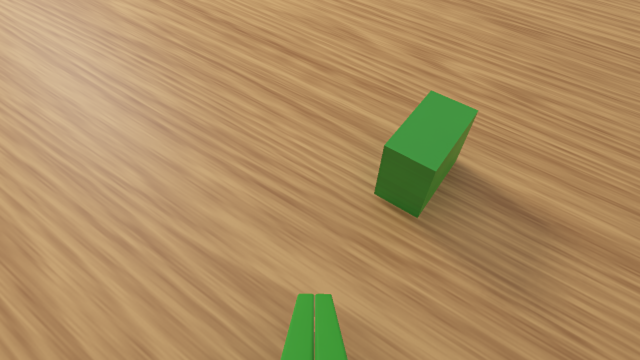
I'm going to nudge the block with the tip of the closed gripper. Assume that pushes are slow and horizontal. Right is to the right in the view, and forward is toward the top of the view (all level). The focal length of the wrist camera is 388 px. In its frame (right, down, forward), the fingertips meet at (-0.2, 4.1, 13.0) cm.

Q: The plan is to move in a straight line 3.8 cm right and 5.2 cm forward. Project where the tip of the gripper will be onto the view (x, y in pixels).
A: (405, 180)

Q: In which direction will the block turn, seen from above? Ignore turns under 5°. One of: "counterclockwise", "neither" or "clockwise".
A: neither

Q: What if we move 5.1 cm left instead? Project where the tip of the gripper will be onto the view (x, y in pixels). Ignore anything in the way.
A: (161, 300)
